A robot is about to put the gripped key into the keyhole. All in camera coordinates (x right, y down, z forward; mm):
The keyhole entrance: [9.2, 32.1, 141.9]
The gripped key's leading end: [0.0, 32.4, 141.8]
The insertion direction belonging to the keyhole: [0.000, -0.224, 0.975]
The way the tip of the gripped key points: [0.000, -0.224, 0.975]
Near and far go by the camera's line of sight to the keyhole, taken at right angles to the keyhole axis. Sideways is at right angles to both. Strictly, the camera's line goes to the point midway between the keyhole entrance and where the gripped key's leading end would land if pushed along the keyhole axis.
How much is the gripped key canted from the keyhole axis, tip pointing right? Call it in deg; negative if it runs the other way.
0

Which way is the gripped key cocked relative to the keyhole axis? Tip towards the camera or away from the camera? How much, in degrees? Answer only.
0°

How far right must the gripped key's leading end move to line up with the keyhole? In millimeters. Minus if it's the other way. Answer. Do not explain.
+9
